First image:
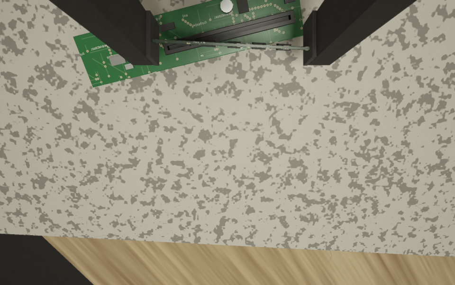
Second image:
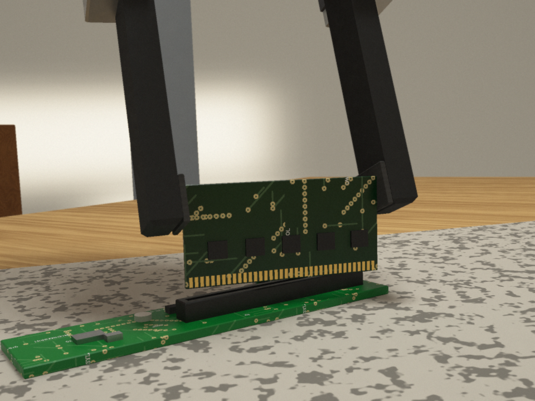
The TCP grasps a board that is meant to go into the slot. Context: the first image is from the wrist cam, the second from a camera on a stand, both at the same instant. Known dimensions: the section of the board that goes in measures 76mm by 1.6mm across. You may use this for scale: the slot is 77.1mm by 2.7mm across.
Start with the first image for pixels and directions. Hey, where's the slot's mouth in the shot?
(228, 32)

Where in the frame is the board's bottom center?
(229, 44)

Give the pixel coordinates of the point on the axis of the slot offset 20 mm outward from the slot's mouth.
(228, 31)

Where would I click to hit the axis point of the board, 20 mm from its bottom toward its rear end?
(230, 44)

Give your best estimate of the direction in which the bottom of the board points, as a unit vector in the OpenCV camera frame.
[-0.02, -0.33, 0.94]

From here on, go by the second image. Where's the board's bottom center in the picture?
(285, 278)

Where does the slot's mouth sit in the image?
(276, 282)

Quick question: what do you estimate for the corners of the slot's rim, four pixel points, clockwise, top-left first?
(186, 298), (349, 267), (353, 268), (189, 300)

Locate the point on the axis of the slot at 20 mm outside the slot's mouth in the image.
(274, 230)

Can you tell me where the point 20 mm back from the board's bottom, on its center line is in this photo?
(284, 226)

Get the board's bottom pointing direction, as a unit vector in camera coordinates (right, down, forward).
[0.03, 0.99, 0.10]

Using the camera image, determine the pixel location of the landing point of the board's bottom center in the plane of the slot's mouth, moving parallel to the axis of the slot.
(286, 285)

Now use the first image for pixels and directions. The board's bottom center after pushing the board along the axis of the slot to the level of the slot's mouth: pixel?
(229, 44)

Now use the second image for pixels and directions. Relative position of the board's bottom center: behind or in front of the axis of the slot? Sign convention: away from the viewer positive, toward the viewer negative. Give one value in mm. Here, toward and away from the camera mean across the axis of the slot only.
-5.8

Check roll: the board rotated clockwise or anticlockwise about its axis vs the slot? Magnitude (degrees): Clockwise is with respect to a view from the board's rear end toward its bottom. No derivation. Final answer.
15.9° clockwise

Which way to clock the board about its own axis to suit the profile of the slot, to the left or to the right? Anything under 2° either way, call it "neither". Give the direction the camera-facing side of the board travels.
right

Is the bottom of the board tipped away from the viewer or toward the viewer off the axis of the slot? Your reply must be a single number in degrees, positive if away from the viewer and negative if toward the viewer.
0.1

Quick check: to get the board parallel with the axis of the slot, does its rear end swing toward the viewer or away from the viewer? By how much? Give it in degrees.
0.1° away

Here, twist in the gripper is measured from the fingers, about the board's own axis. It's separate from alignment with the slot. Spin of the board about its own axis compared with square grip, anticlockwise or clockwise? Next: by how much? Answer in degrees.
2.7° clockwise

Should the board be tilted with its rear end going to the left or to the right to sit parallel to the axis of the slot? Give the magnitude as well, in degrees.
0.8° left

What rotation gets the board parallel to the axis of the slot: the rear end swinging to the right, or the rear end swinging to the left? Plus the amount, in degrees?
0.8° left

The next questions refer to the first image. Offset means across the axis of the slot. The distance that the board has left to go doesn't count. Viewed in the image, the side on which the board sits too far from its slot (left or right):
Right
